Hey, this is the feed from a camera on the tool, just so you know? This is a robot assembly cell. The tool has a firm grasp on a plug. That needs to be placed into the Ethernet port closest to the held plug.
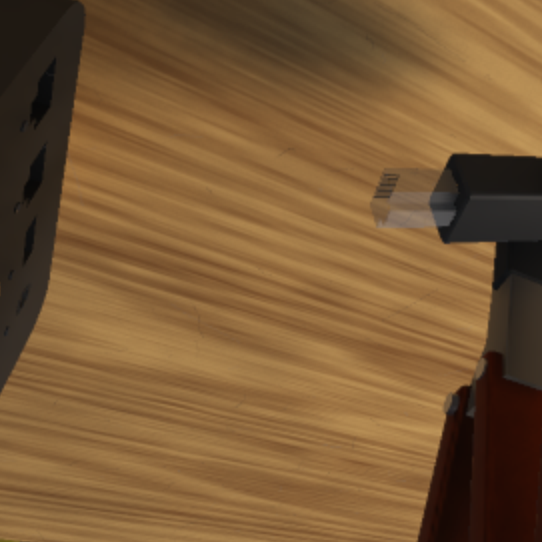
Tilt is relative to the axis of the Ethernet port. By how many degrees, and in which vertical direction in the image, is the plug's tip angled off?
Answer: 16° down
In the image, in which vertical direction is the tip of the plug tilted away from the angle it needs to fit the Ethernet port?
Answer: Down
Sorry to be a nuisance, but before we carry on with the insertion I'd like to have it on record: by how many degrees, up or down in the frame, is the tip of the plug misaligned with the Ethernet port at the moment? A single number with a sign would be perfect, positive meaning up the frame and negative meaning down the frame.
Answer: -16°
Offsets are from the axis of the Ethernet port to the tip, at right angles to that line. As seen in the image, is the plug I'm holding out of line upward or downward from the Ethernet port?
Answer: downward
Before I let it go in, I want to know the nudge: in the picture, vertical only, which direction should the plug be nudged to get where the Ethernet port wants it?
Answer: Up
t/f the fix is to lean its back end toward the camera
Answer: true
